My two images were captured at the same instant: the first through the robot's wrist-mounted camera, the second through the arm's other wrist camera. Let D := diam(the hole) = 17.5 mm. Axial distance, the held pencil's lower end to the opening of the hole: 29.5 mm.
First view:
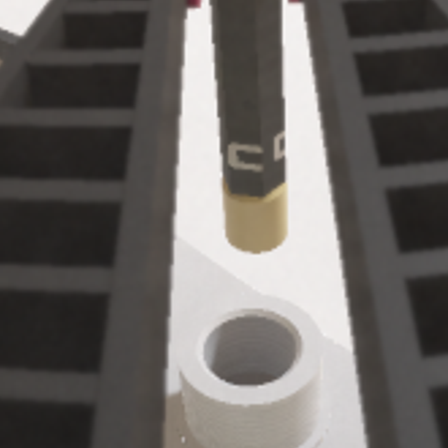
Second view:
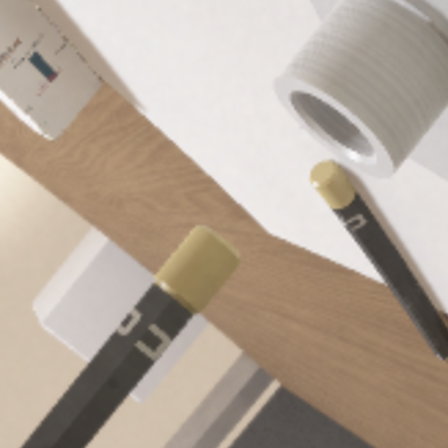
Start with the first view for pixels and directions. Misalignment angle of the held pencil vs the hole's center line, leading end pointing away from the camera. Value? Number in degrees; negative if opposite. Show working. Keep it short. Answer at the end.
If it were straight, the held pencil would be seen about 43° from end-on
It's seen about 43° from end-on
Its back end leans 43 - 43 = 0°
Answer: 0
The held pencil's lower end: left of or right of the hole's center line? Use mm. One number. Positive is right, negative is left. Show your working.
Leading end at [256, 235], hole at [249, 347]
Gap along the axis ≈ 29.5 mm
Pushed straight in, it lands at [261, 336]
Its miss has a component of 11.9 px right
Scale that way ≈ 5.38 px/mm
Offset = 11.9 / 5.38 = 2.2 mm
Answer: 2.2
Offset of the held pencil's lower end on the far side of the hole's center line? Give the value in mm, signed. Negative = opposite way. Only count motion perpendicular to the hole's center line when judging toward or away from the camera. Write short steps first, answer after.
The first view: leading end at [256, 235], hole at [249, 347]
The second view: leading end at [221, 240], hole at [333, 128]
Let g be the gap along the axis, d the offset away from the first view's camera, and s the offset to the right in the first view
s ≈ 2.2 mm
In the first view it looks 19.4 mm out along the axis: 0.59 g + 0.81 d - 0.01 s = 19.4
In the second view it looks 28.7 mm out along the axis: 0.95 g + 0.29 d - 0.06 s = 28.7
Solving: g = 29.6 mm, d = 2.4 mm
Answer: 2.4
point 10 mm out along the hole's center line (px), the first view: [247, 316]
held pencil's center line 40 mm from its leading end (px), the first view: [247, 46]
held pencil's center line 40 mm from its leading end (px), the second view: [83, 410]
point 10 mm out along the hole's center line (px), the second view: [300, 168]
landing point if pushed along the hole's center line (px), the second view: [319, 121]
